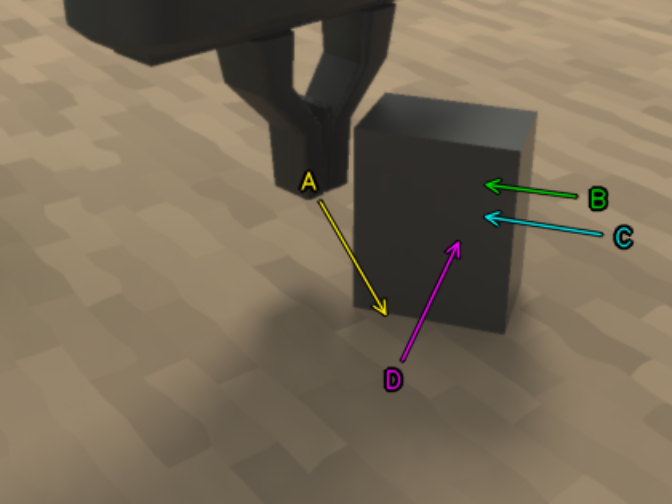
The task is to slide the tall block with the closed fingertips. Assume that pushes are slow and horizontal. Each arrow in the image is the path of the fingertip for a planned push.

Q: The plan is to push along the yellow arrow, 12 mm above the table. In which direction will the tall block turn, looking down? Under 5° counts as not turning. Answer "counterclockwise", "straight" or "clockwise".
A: counterclockwise
